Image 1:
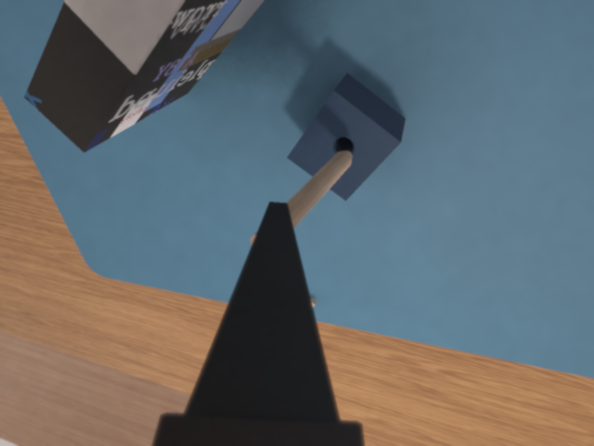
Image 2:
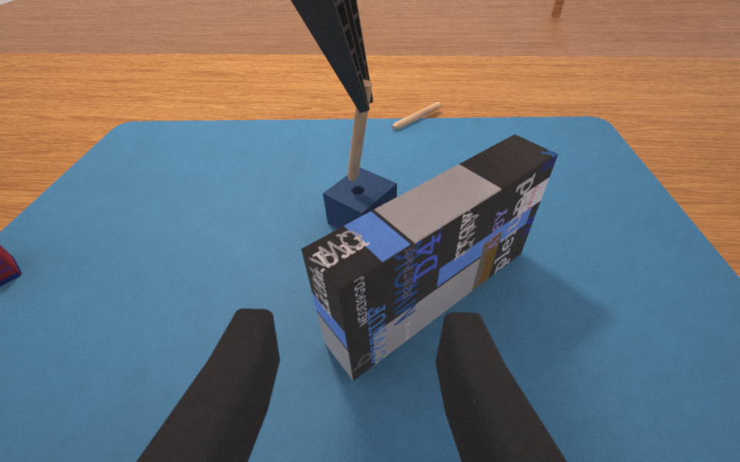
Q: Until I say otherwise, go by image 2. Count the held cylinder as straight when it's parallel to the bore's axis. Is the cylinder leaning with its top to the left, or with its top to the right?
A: Top to the right
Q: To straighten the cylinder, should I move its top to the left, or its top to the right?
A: Top to the left
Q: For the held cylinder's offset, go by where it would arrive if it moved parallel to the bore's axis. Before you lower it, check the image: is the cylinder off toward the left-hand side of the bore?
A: Yes
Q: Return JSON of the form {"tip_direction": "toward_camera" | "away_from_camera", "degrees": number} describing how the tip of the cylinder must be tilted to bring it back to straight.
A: {"tip_direction": "toward_camera", "degrees": 2.6}
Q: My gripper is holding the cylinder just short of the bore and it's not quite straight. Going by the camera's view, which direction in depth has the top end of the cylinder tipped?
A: Toward the camera
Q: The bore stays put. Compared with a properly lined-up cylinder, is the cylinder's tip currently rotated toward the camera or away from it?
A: The tip is rotated 2.6° away from the camera.
